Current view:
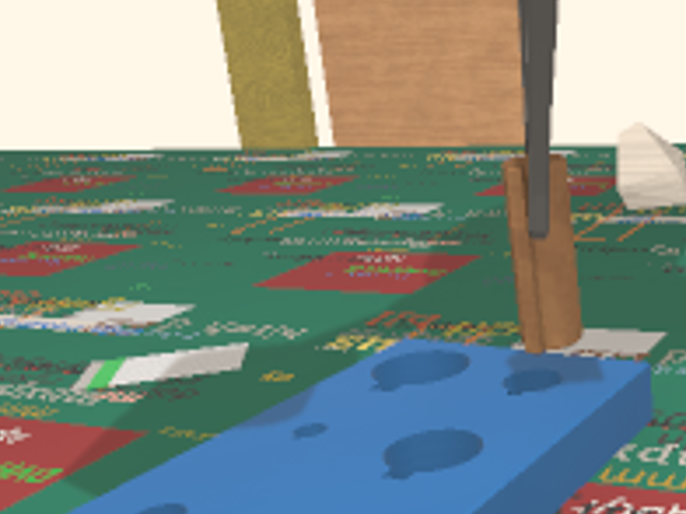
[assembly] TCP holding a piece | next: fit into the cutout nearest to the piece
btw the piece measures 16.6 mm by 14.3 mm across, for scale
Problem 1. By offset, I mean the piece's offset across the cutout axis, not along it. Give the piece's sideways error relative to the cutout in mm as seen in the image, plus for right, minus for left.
+5.3 mm
